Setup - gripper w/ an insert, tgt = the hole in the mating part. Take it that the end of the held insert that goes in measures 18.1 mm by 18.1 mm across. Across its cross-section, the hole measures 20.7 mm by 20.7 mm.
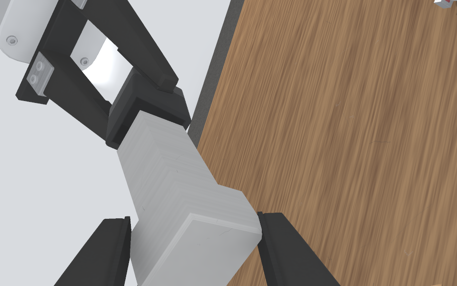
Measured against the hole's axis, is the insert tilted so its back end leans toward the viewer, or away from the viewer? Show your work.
Tip at [150, 138]
50 mm back along its center line: [194, 234]
If it were straight, that would be at [157, 223]
The difference has a component of 17.9 px away from the viewer
At about 2.98 px/mm, that's 17.9 / 2.98 = 6.0 mm
Its back end leans asin(6.0 / 50) = 7° that way, so its tip points toward the viewer
Answer: away
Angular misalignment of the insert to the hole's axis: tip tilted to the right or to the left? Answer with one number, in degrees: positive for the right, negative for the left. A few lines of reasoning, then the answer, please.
Tip at [150, 138]
50 mm back along its center line: [194, 234]
If it were straight, that would be at [157, 223]
The difference has a component of 37.0 px to the right
At about 3.78 px/mm, that's 37.0 / 3.78 = 9.8 mm
Its back end leans asin(9.8 / 50) = 11° that way, so its tip points to the left
Answer: -11
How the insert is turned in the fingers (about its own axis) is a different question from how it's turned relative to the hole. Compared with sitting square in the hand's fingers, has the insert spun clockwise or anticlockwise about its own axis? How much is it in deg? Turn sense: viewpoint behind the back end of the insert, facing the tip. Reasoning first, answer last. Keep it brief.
Across its tip, its midline runs from [138, 158] to [162, 118]
Square in the fingers, that would run from [152, 158] to [148, 117]
So it's rolled about 33° clockwise
Answer: clockwise, 33°
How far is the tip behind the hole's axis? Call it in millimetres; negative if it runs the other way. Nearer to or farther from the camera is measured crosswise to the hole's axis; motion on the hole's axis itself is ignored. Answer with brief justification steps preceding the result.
Tip at [150, 138], hole at [148, 131]
Gap along the axis ≈ 10.3 mm
Pushed straight in, it lands at [149, 126]
Its miss has a component of 4.6 px toward the viewer
Scale that way ≈ 2.33 px/mm
Offset = 4.6 / 2.33 = 2.0 mm
Answer: -2.0
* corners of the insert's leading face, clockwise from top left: [140, 109], [182, 126], [159, 164], [116, 151]
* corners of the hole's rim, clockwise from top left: [137, 97], [184, 121], [159, 162], [112, 141]
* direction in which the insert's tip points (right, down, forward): [-0.39, -0.53, 0.75]
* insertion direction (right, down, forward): [-0.20, -0.45, 0.87]
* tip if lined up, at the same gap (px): [149, 143]
